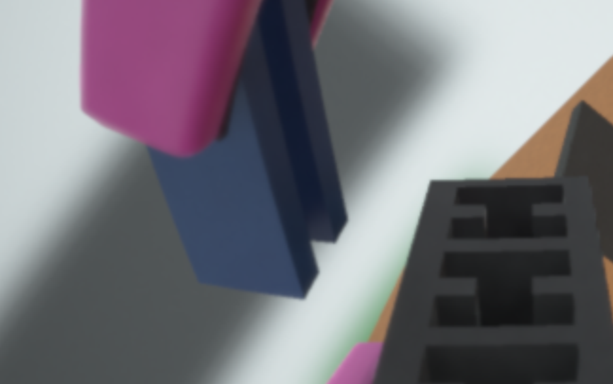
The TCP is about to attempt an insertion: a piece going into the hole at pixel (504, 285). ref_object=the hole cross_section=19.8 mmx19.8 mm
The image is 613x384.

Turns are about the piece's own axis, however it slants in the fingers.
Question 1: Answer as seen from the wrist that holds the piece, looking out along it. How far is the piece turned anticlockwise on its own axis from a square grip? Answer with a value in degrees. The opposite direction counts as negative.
-8
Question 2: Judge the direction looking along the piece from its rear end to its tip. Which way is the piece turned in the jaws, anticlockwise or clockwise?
Clockwise
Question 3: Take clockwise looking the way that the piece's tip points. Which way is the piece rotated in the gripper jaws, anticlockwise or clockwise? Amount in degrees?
Clockwise, 8°
